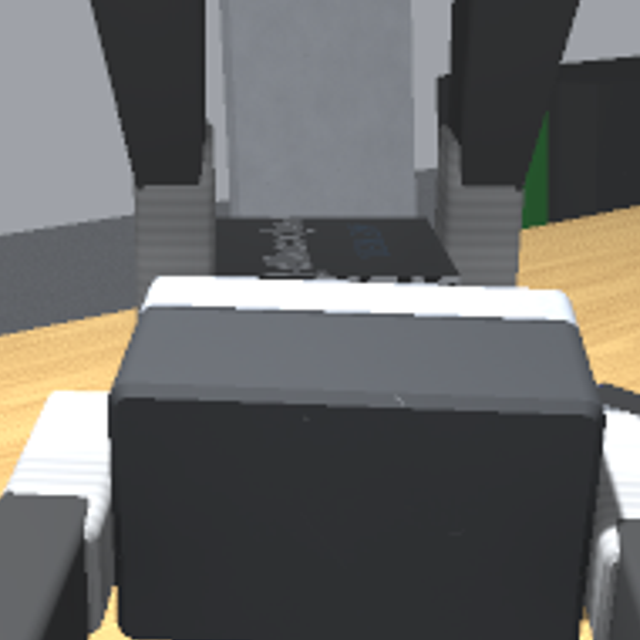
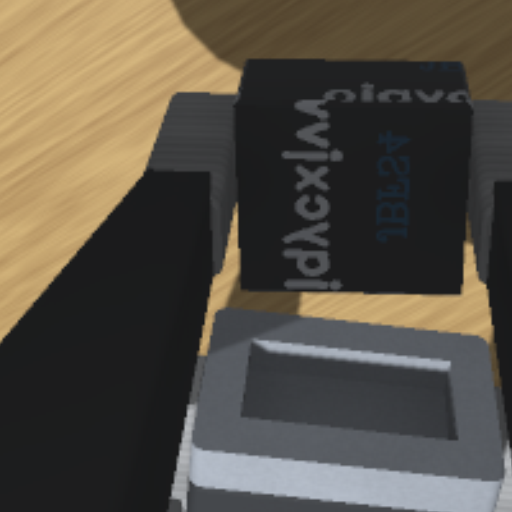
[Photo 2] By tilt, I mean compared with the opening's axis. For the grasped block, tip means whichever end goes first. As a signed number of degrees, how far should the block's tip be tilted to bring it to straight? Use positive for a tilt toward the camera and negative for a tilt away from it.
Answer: -5°
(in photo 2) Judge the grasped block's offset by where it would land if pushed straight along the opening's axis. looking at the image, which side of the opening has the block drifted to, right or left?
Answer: left
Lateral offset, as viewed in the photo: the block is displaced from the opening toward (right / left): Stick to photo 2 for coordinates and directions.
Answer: Left
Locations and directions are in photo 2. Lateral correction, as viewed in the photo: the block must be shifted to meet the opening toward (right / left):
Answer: Right
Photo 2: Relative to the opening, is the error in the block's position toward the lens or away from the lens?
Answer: Away from the lens
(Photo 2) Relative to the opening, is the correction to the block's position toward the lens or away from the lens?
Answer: Toward the lens
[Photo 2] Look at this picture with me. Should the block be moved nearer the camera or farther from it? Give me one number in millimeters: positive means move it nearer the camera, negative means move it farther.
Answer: +1.5 mm
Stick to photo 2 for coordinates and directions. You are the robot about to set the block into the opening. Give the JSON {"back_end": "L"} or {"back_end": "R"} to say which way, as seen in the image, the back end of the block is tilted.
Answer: {"back_end": "L"}
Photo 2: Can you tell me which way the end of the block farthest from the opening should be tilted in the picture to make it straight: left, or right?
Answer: Right
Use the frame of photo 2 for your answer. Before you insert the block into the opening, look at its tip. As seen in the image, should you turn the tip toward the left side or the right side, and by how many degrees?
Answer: The left side, 7 degrees
